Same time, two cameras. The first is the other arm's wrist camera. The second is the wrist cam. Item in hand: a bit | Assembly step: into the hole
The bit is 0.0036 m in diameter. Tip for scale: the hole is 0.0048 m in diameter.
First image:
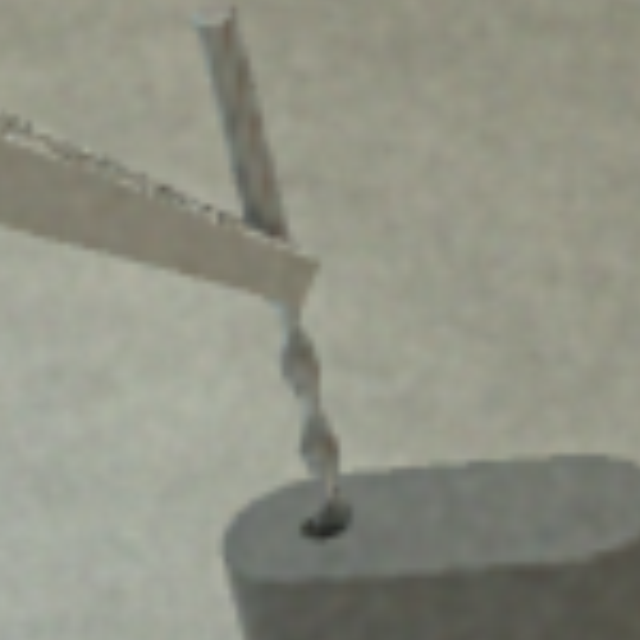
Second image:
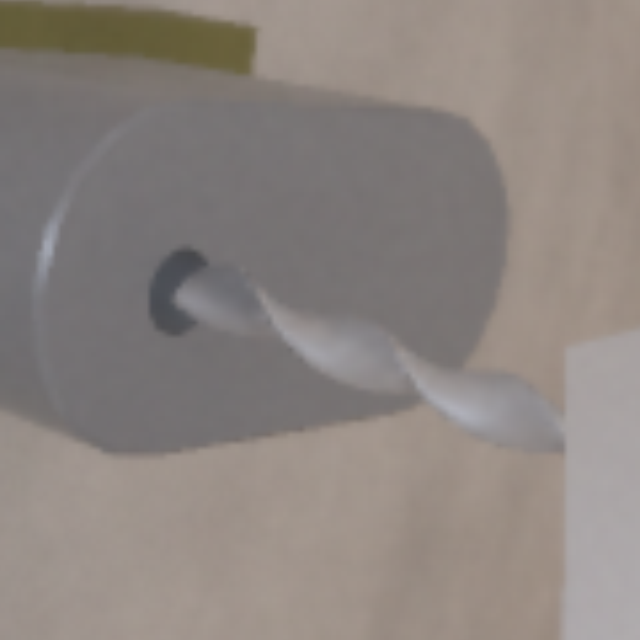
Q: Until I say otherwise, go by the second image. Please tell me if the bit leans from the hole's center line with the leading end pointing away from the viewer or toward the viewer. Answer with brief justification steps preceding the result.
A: Leading end at (196, 285)
20 mm back along its center line: (498, 407)
If it were straight, that would be at (499, 371)
The difference has a component of 10.9 px away from the viewer
At about 10.99 px/mm, that's 10.9 / 10.99 = 1.0 mm
Its tail end leans asin(1.0 / 20) = 3° that way, so its leading end points toward the viewer
Answer: Toward
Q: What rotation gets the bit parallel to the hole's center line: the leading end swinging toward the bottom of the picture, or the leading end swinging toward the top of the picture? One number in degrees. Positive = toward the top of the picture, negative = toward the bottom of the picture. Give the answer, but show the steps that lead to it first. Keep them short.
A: Leading end at (196, 285)
20 mm back along its center line: (498, 407)
If it were straight, that would be at (499, 371)
The difference has a component of 35.2 px toward the bottom of the picture
At about 21.03 px/mm, that's 35.2 / 21.03 = 1.7 mm
Its tail end leans asin(1.7 / 20) = 5° that way, so its leading end points toward the top of the picture
Answer: -5
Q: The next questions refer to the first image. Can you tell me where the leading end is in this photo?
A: (334, 521)
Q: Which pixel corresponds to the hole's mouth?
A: (325, 526)
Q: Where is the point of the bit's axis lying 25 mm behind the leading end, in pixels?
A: (282, 292)
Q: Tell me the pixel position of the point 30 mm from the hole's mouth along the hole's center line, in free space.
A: (256, 234)
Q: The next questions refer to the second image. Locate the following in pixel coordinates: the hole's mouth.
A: (180, 292)
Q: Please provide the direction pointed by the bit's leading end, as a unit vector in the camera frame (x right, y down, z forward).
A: [-0.76, -0.27, 0.59]
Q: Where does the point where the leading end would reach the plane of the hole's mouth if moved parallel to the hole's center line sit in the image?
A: (192, 284)
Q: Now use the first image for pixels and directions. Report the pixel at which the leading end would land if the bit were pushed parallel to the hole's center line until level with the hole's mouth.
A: (335, 523)
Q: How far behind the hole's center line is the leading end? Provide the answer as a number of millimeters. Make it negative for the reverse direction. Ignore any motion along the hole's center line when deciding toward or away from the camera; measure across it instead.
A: 0.1
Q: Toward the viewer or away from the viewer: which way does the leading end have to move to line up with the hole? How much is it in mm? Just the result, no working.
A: 0.1 mm toward
